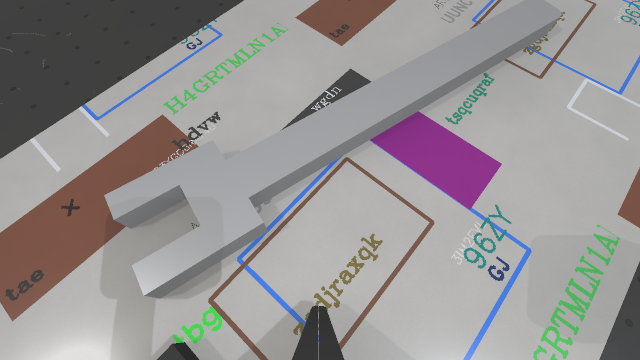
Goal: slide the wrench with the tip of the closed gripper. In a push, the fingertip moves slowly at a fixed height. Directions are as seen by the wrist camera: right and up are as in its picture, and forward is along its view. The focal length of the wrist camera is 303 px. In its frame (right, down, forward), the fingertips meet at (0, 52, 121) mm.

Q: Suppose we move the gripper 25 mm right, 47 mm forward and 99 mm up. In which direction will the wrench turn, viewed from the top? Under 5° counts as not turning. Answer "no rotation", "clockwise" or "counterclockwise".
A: no rotation
